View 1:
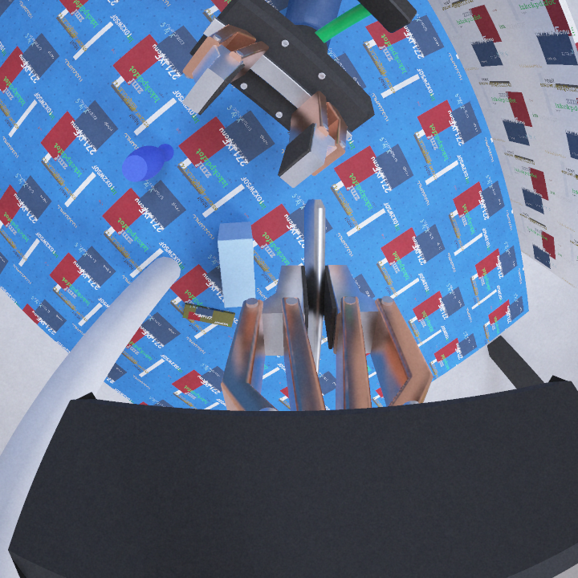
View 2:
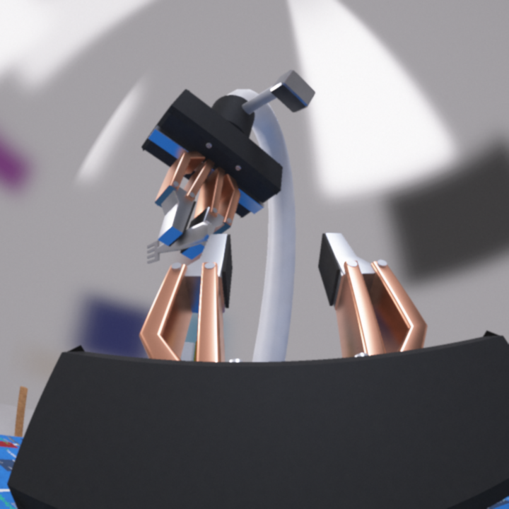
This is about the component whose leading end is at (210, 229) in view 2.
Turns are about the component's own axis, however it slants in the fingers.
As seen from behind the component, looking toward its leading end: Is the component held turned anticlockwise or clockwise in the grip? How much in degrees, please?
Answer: clockwise, 28°
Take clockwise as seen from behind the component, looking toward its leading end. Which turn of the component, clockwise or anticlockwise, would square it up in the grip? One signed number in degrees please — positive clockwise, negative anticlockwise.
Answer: -28
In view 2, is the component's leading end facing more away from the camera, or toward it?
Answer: toward
